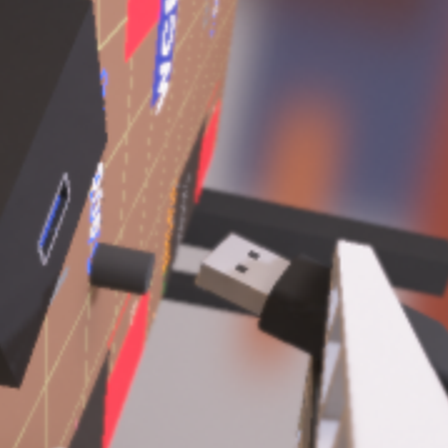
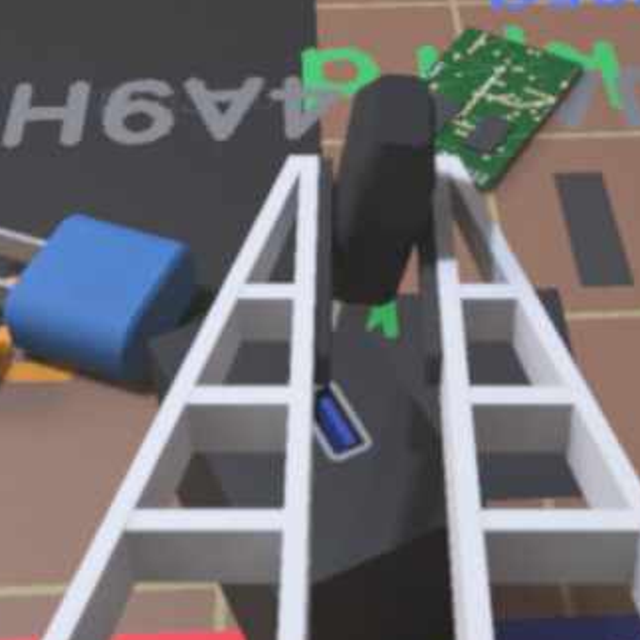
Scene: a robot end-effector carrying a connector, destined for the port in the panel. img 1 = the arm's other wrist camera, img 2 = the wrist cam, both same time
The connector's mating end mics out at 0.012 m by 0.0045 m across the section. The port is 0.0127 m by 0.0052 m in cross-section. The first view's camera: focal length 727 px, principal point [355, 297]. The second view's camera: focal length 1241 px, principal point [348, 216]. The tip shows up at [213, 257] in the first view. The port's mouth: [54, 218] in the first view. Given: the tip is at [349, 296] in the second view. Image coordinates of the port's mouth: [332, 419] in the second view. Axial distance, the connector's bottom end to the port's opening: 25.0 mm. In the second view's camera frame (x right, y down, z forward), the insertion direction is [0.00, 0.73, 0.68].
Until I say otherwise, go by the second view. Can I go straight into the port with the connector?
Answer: No. Tilt the connector's tail end 7° left and 16° away from the camera, pivoting on its tip. Twist it 27° counterclockwise, as seen from its tail end. Move the connector 3 mm left and 2 mm towards the camera. Then slide it straight in.
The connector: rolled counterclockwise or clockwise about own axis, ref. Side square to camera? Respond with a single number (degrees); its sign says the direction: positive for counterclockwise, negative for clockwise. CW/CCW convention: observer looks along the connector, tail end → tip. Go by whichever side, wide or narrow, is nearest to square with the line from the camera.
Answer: +13
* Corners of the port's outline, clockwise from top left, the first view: [64, 177], [68, 196], [44, 260], [39, 243]
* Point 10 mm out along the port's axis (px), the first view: [119, 231]
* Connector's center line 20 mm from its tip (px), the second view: [370, 224]
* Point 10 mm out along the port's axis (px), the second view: [331, 377]
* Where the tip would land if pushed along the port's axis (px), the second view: [349, 408]
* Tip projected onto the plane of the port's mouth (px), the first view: [58, 226]
